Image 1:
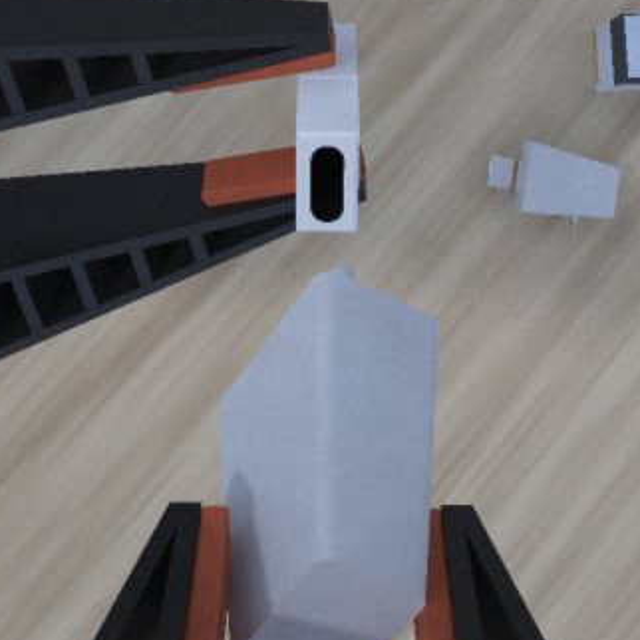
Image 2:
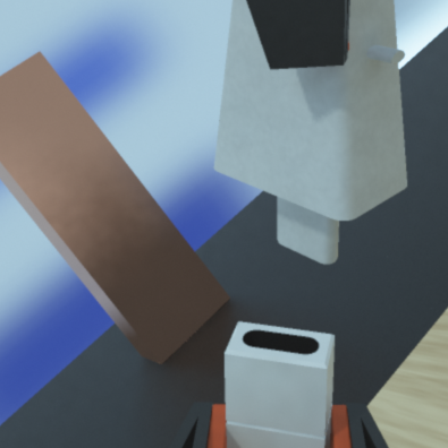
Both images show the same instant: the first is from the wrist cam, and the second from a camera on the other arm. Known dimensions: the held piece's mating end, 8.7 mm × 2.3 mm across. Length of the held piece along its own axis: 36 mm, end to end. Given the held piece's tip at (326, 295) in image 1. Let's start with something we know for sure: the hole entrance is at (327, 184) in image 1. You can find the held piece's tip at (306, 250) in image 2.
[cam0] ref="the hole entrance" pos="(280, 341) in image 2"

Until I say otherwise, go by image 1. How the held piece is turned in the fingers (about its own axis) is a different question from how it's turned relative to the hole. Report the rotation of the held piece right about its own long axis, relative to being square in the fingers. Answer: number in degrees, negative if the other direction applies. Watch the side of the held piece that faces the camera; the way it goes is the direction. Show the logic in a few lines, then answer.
Across its tip, its midline runs from (316, 291) to (336, 300)
Square in the fingers, that would run from (315, 295) to (338, 295)
So it's rolled about 30° right
Answer: +30

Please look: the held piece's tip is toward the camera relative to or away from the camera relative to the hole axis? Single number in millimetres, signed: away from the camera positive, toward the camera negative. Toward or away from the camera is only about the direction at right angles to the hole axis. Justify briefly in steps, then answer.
Image 1: tip at (326, 295), hole at (327, 184)
Image 2: tip at (306, 250), hole at (280, 341)
Let g be the gap along the axis, d the offset away from image 1's camera, and s the offset to the right in image 1
s ≈ 0.0 mm
In image 1 it looks 10.6 mm out along the axis: 0.59 g + 0.81 d = 10.6
In image 2 it looks 10.5 mm out along the axis: 0.79 g - 0.12 d + 0.6 s = 10.5
Solving: g = 13.8 mm, d = 3.1 mm
Answer: +3.1

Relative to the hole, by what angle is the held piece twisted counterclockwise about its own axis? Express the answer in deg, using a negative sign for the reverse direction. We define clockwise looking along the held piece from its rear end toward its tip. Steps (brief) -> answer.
Across its tip, its midline runs from (316, 291) to (336, 300)
Matched to the hole, that would run from (315, 295) to (338, 295)
So it's rolled about 30° clockwise
Answer: -30

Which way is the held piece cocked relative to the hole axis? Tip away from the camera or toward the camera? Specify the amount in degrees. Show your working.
If it were straight, the held piece would be seen about 41° from end-on
It's seen about 41° from end-on
Its rear end leans 41 - 41 = 0°
Answer: 0 degrees
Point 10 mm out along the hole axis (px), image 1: (327, 245)
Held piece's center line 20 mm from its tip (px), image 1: (326, 458)
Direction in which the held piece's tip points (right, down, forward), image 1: [0.01, -0.47, 0.88]
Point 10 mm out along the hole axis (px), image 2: (281, 274)
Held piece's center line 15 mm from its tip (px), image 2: (309, 134)
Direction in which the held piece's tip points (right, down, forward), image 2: [-0.01, 0.94, 0.33]
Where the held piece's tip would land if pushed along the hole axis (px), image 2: (304, 345)
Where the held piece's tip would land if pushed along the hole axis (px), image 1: (326, 208)
